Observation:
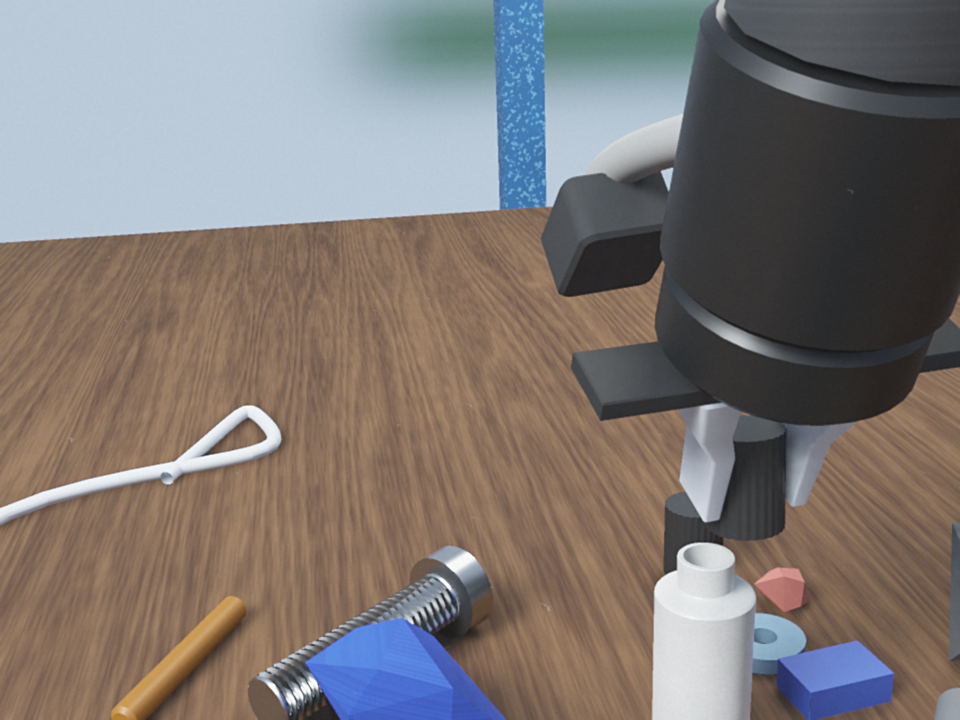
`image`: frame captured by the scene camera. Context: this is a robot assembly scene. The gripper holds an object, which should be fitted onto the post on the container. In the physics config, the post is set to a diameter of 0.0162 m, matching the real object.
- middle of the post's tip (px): (706, 556)
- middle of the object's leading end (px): (744, 524)
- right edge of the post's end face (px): (735, 558)
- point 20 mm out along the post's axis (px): (708, 492)
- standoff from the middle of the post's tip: 5 mm
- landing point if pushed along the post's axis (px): (743, 538)
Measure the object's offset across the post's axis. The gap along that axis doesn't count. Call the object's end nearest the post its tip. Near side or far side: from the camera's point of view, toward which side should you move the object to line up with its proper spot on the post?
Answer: Near side
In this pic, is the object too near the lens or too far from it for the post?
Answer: Too far
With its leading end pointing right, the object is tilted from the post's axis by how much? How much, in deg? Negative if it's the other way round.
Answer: +2
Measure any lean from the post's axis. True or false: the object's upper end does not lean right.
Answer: true
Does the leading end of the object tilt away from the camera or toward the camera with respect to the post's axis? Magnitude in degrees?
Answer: toward, 3 deg
